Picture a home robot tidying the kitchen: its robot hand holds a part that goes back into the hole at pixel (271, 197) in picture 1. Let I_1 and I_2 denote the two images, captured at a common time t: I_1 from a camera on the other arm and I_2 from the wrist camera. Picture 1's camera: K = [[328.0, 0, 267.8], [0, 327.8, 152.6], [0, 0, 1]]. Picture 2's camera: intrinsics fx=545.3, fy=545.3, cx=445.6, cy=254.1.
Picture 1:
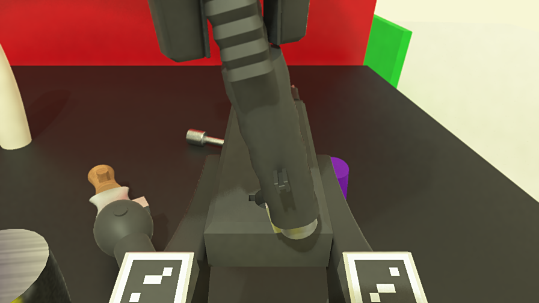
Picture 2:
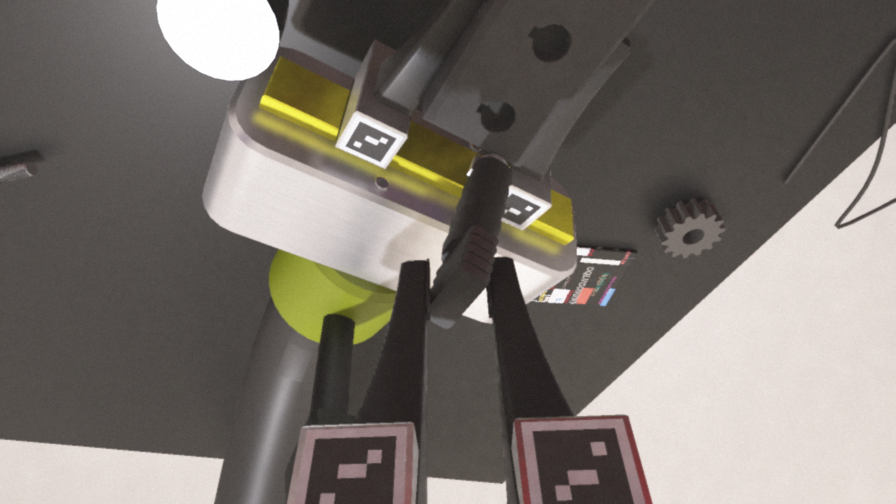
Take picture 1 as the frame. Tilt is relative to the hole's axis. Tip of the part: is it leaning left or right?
Right.
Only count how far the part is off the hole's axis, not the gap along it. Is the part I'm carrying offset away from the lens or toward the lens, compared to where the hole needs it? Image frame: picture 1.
It's offset toward the lens.
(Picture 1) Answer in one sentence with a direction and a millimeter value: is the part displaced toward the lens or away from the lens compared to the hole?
It is displaced 13.4 mm toward the lens.
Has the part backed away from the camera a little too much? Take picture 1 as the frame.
No
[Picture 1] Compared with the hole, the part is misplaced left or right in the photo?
Right
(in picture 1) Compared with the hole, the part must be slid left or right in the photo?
Left
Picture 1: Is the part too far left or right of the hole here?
right
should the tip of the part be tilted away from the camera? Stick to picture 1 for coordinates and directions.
no
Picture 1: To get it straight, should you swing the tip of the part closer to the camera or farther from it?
closer
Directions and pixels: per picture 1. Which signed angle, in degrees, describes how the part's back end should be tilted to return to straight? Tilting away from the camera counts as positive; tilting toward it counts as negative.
+2°
